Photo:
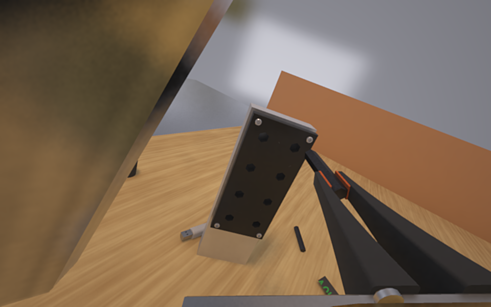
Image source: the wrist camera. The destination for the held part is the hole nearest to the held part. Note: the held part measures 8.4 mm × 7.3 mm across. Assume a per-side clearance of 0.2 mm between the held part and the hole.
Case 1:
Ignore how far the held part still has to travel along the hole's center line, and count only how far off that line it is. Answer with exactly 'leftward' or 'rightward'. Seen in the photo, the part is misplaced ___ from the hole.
rightward
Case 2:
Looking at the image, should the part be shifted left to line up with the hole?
Yes
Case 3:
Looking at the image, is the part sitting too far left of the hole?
No
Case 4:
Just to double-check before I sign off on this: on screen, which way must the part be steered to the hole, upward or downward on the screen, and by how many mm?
Downward, 7.0 mm
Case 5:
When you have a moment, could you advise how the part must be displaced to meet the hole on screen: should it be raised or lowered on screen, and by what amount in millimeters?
Lowered, 7.0 mm
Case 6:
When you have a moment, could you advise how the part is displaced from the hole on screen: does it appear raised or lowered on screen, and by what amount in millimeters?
Raised, 7.0 mm
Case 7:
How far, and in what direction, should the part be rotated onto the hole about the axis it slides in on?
21 degrees clockwise
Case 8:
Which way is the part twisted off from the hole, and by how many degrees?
Counterclockwise, 21°
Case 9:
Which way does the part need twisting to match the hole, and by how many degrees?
Clockwise, 21°
